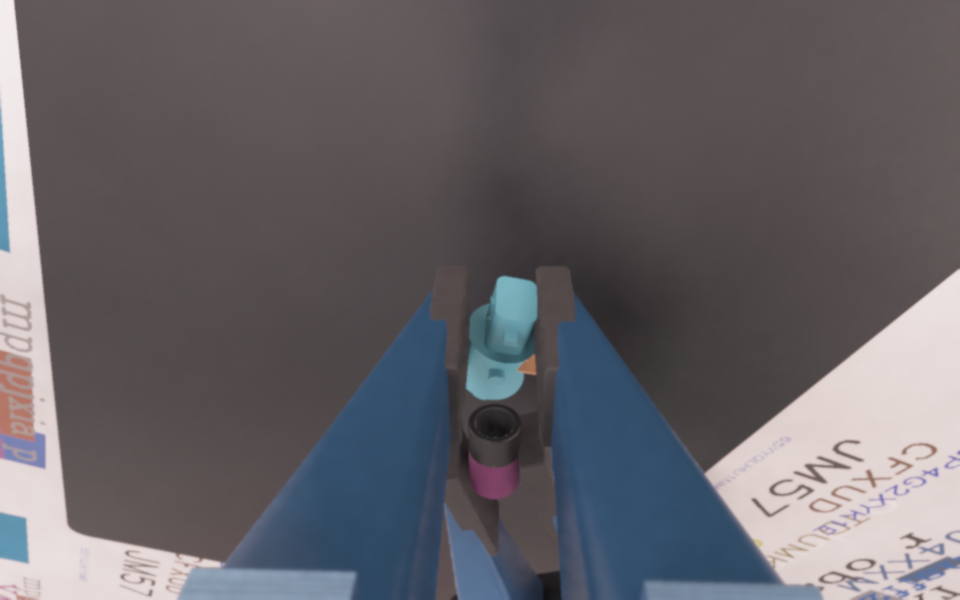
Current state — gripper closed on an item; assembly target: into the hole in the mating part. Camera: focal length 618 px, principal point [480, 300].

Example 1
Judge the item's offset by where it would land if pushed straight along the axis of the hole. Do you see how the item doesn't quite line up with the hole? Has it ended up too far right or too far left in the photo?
It's ended up too far left.
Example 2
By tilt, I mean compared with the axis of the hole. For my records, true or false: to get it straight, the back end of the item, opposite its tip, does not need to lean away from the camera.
False
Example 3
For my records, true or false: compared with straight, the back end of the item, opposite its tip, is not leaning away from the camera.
True
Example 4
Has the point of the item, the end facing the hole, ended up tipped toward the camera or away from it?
Away from it
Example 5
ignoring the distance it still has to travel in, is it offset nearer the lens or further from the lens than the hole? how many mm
further from the lens, 2.1 mm
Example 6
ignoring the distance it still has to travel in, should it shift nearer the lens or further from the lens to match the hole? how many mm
nearer the lens, 2.1 mm
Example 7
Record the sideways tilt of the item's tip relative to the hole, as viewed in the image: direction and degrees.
Left, 12°
